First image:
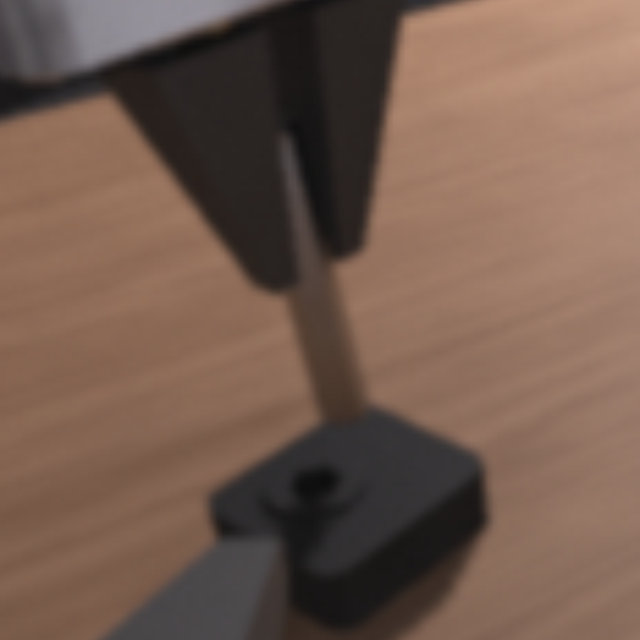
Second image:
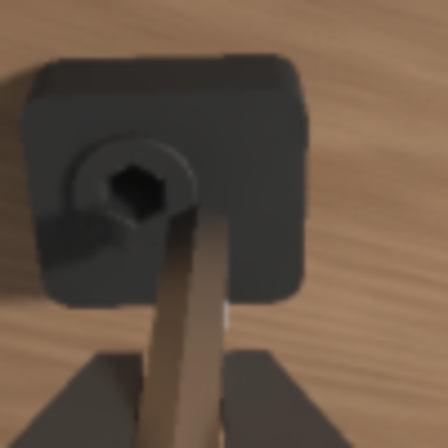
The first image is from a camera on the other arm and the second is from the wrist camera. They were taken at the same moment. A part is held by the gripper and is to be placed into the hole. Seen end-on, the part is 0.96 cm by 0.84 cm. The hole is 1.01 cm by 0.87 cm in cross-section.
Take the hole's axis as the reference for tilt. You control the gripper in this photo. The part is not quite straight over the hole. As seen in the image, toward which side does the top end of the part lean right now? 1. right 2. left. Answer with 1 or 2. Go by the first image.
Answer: 2

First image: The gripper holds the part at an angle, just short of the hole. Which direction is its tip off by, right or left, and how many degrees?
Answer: Right, 4 degrees

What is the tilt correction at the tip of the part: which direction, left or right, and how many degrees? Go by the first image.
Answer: Left, 4°

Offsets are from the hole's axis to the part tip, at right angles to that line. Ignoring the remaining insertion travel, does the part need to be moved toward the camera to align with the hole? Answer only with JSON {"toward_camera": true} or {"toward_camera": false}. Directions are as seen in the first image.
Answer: {"toward_camera": true}

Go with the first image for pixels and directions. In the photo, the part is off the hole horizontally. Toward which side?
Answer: The right side

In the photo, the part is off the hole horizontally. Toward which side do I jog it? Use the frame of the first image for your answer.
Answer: The left side

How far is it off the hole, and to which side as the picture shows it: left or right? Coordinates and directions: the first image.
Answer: 8.1 mm to the right
